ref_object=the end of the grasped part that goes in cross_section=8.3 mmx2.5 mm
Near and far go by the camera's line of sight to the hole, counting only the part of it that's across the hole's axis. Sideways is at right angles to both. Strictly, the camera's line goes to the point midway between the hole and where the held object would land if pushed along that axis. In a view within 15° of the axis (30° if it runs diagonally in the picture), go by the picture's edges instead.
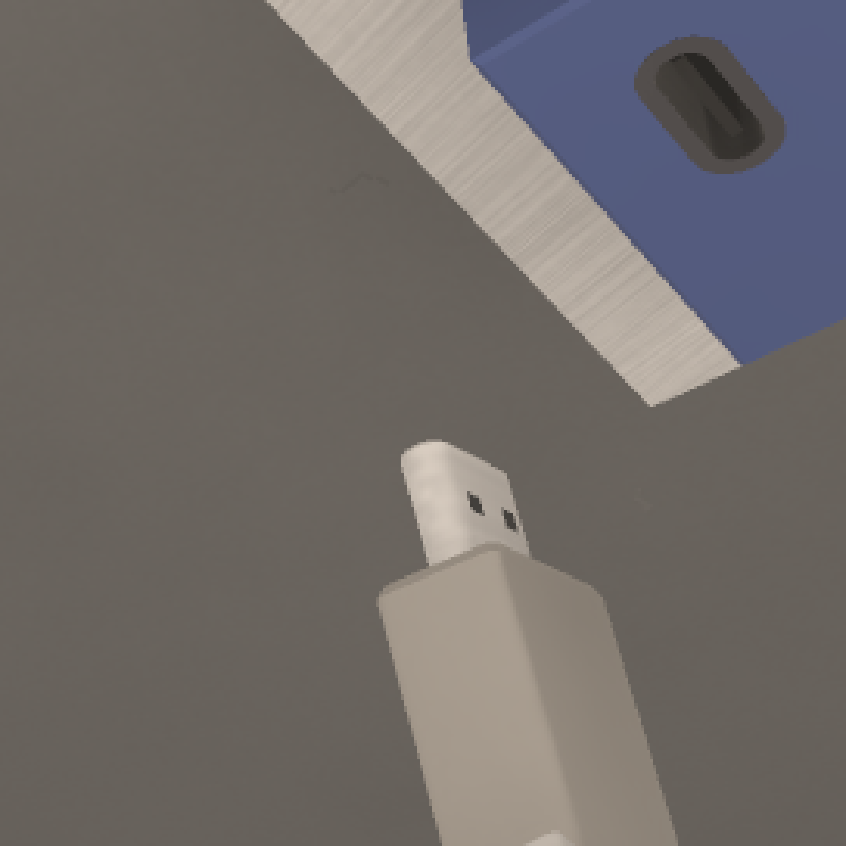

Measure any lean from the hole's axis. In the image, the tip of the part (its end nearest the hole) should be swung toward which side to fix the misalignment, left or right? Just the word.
right

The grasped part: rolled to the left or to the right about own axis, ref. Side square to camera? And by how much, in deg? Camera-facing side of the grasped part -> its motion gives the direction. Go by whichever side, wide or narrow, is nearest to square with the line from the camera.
22° left

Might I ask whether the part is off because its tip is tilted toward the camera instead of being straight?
Yes

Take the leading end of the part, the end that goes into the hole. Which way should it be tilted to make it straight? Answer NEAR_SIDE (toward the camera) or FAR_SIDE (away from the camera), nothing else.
FAR_SIDE
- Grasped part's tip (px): (453, 463)
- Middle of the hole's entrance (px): (710, 107)

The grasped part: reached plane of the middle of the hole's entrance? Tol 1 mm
No
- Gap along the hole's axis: 0.0223 m
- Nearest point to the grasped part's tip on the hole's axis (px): (779, 411)
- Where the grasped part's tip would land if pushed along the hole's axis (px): (421, 167)
